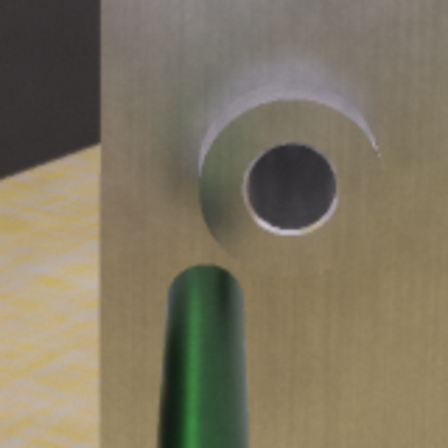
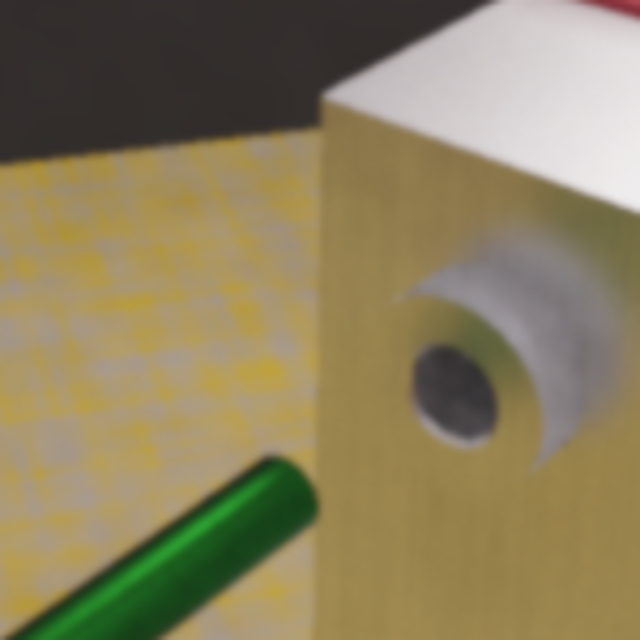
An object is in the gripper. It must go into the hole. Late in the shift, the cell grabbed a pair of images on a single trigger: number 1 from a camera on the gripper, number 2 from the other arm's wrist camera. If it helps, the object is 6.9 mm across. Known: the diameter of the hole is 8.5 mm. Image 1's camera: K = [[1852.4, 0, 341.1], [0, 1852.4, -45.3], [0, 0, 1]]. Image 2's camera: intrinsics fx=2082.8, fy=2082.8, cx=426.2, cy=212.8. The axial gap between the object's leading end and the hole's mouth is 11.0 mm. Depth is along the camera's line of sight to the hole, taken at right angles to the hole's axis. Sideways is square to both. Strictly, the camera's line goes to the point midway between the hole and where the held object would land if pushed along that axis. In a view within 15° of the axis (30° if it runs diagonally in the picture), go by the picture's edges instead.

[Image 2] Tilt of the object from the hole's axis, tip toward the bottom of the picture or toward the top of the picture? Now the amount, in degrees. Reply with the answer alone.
0°

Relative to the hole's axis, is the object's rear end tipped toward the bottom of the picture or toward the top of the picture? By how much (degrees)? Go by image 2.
0°

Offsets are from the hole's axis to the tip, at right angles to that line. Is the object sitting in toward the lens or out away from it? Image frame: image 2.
out

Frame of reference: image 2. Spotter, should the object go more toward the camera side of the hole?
Yes
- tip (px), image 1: (205, 300)
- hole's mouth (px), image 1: (291, 188)
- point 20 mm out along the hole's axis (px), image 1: (300, 262)
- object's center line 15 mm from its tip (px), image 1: (204, 367)
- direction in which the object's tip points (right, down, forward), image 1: [-0.07, -0.18, 0.98]
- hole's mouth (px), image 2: (450, 395)
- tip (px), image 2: (285, 492)
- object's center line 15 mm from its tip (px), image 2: (159, 584)
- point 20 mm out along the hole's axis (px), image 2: (294, 513)
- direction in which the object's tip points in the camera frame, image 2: [0.58, -0.36, 0.73]
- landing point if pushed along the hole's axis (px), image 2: (368, 431)
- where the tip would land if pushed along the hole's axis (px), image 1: (205, 258)
